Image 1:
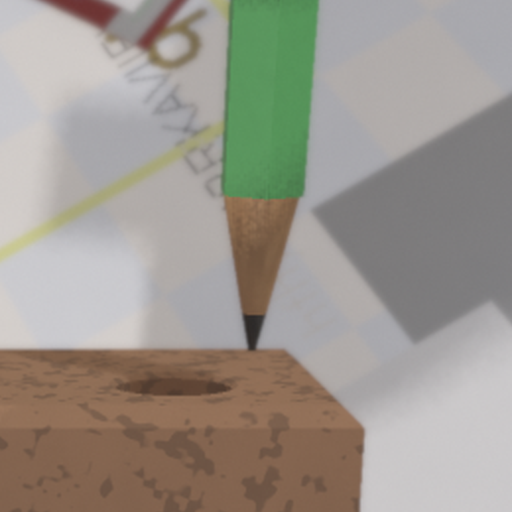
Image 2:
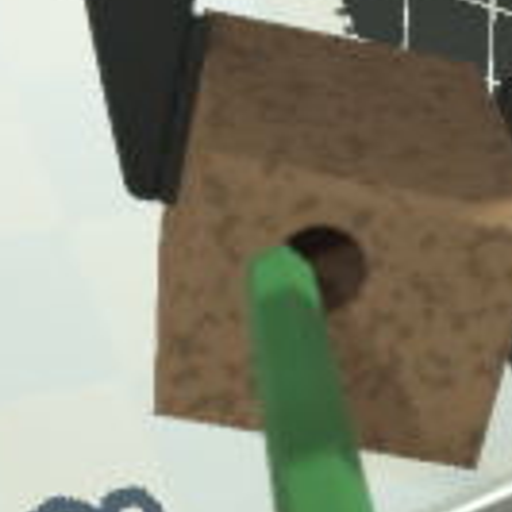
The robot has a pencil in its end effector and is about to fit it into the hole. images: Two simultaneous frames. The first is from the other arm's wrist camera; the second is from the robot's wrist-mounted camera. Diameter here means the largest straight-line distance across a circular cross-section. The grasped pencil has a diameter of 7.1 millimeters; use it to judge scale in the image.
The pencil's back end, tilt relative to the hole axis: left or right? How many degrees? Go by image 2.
2° right

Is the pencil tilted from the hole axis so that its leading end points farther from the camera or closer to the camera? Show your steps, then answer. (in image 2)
If it were straight, the pencil would be seen about 22° from end-on
It's seen about 15° from end-on
Its back end leans 22 - 15 = 7° closer to the camera, so its leading end points farther from the camera
=> Farther

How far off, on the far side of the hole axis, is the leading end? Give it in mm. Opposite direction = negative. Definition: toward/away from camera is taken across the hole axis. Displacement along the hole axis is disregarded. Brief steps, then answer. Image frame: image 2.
Image 2: leading end at [271, 245], hole at [320, 271]
Image 1: leading end at [251, 349], hole at [173, 383]
Let g be the gap along the axis, d the offset away from image 2's camera, and s the offset to the right in image 2
s ≈ -4.9 mm
In image 2 it looks -3.6 mm out along the axis: 0.39 g + 0.92 d + 0.03 s = -3.6
In image 1 it looks 2.9 mm out along the axis: 0.98 g + 0.17 d - 0.07 s = 2.9
Solving: g = 3.5 mm, d = -5.2 mm
=> -5.2
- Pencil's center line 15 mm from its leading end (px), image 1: [263, 161]
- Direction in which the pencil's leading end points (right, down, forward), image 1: [-0.01, 0.93, 0.38]
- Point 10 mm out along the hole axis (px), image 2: [326, 308]
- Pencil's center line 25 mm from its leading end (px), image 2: [284, 314]
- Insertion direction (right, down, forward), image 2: [-0.06, -0.41, 0.91]
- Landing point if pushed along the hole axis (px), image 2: [269, 233]
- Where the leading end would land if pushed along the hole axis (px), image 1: [250, 390]
